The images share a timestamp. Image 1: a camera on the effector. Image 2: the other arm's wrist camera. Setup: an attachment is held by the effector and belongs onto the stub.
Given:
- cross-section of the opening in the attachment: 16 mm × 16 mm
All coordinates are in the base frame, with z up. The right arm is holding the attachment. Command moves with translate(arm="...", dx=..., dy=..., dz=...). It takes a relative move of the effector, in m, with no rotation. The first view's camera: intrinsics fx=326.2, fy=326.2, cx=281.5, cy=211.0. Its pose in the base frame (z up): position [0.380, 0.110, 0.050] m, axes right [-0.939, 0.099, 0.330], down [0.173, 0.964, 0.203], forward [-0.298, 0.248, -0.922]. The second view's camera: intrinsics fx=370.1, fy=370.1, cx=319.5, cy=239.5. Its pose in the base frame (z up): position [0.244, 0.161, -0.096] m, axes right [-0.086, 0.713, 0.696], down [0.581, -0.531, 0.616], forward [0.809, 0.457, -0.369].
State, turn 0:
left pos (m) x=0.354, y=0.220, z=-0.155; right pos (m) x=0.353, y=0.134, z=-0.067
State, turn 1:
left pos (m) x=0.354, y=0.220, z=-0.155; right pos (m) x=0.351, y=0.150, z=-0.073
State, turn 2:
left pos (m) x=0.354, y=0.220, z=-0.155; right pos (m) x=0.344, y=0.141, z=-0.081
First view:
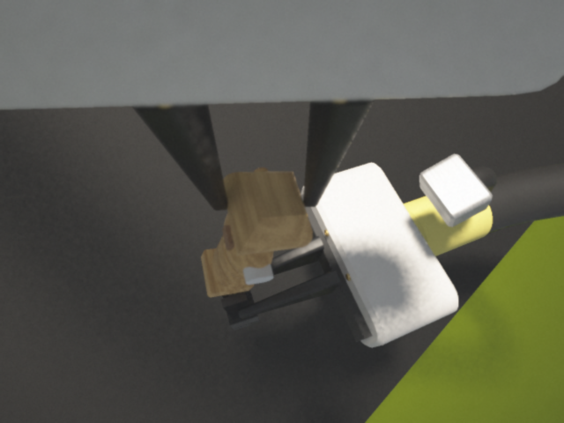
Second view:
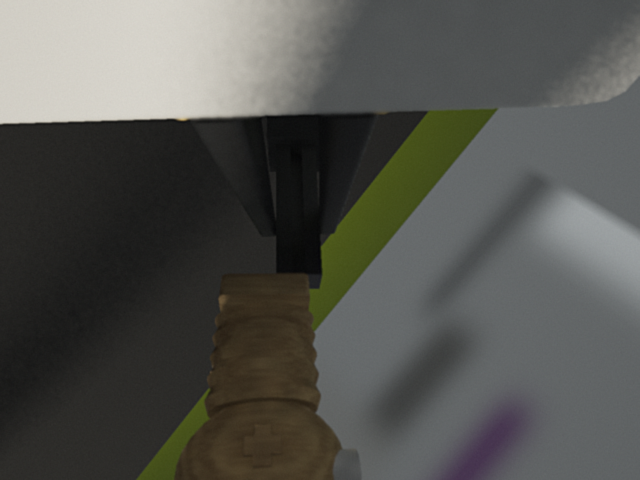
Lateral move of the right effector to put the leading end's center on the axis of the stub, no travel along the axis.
translate(arm="right", dx=-0.001, dy=0.009, dz=0.007)
